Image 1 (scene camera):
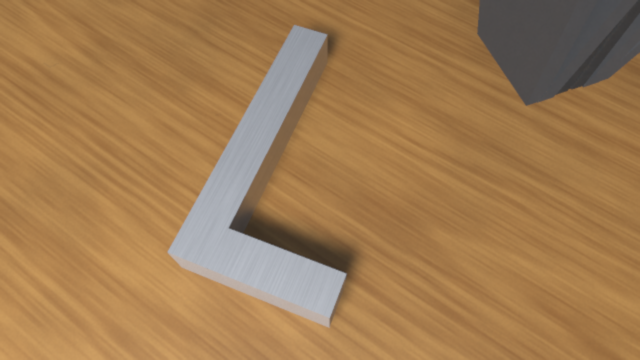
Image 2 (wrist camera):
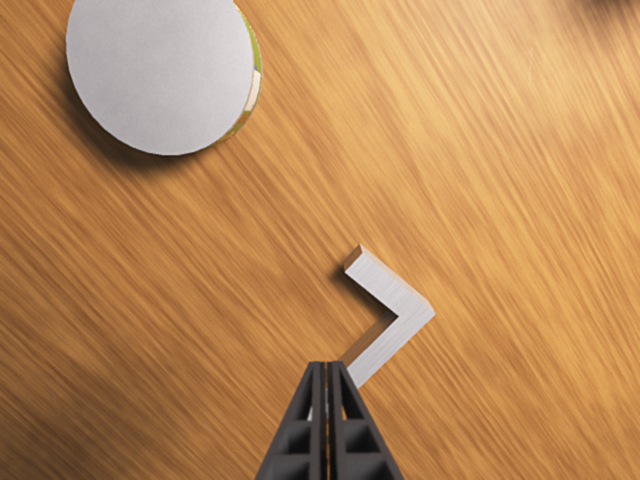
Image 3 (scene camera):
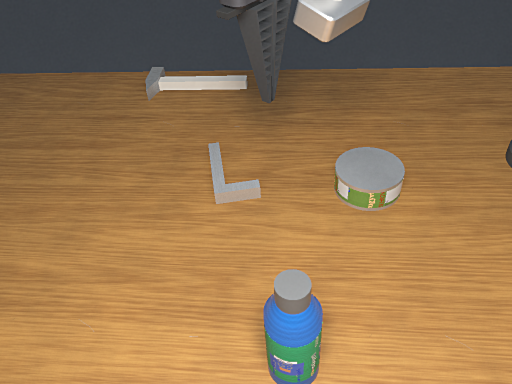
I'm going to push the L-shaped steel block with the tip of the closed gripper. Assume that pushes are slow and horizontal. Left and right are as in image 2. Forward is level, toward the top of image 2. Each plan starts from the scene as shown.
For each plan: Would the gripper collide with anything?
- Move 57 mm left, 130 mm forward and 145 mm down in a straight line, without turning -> Yes.
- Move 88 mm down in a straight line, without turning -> No.
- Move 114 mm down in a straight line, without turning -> No.
